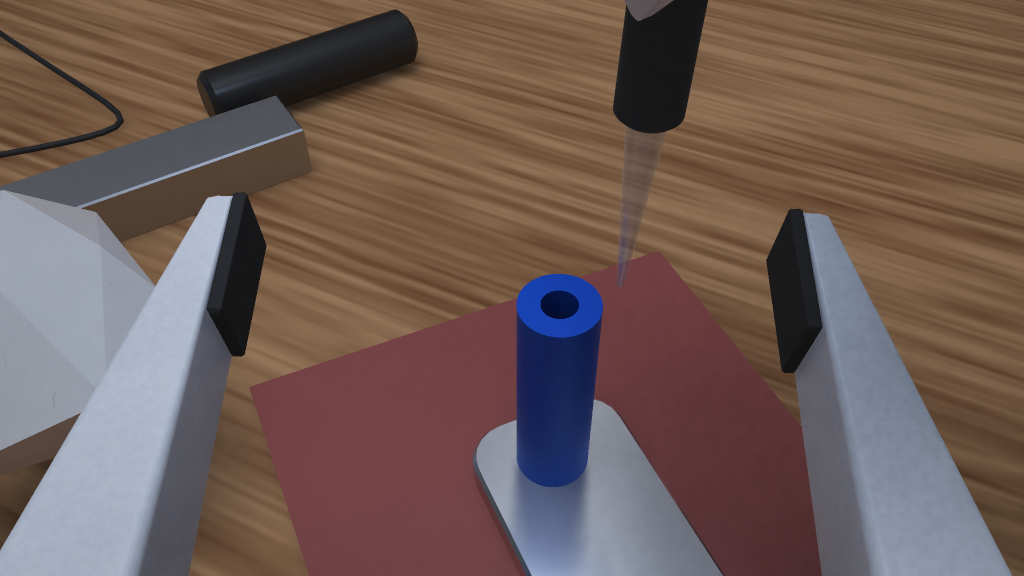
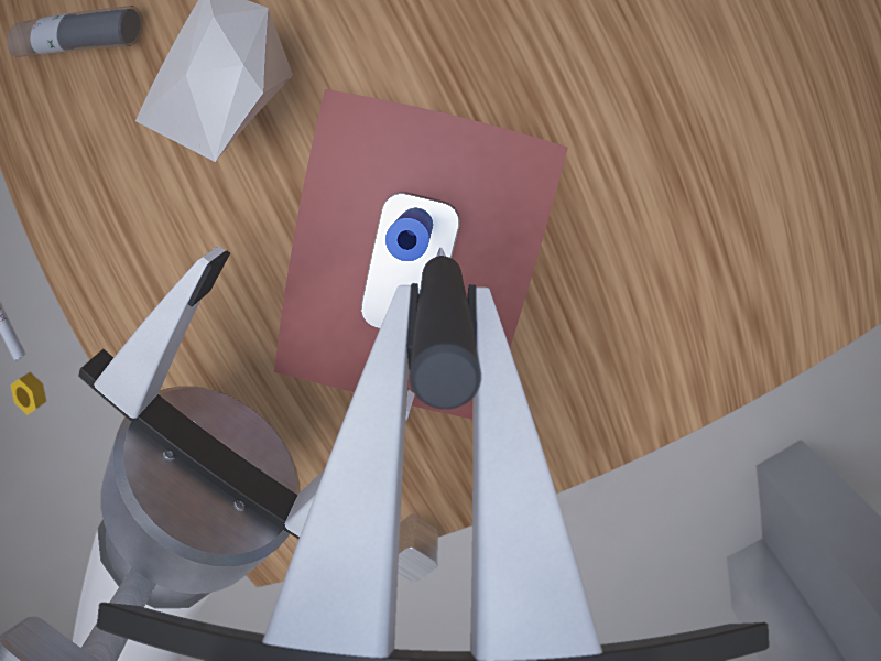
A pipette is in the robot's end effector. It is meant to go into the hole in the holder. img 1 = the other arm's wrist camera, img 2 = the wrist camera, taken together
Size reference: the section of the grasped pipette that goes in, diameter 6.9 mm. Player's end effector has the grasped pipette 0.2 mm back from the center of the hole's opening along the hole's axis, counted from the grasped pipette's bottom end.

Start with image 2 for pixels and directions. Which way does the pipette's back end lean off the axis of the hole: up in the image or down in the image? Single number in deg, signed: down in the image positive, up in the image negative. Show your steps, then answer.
Leading end at [440, 249]
50 mm back along its center line: [442, 283]
If it were straight, that would be at [438, 278]
The difference has a component of 4.8 px down in the image
At about 3.61 px/mm, that's 4.8 / 3.61 = 1.3 mm
Its back end leans asin(1.3 / 50) = 1° that way, so its leading end points up in the image
Answer: 1
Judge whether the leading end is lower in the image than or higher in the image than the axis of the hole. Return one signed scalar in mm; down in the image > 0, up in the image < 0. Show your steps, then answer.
Leading end at [440, 249], hole at [407, 240]
Gap along the axis ≈ 0.2 mm
Pushed straight in, it lands at [440, 248]
Its miss has a component of 8.9 px down in the image
Scale that way ≈ 2.68 px/mm
Offset = 8.9 / 2.68 = 3.3 mm
Answer: 3.3
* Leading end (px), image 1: [620, 284]
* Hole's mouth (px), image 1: [559, 304]
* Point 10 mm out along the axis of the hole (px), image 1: [561, 267]
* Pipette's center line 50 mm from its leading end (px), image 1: [657, 59]
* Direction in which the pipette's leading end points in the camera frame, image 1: [-0.03, 0.68, 0.73]
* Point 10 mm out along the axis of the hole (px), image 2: [404, 244]
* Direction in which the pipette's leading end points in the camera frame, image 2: [-0.01, -0.35, 0.94]
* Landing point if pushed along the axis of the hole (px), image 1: [620, 285]
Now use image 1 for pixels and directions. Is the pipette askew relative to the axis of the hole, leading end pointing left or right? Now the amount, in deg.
Left, 2°
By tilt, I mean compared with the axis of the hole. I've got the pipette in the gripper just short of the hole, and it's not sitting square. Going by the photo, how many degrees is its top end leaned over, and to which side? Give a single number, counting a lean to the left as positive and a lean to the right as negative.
-2°
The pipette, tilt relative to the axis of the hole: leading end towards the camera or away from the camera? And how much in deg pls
0°
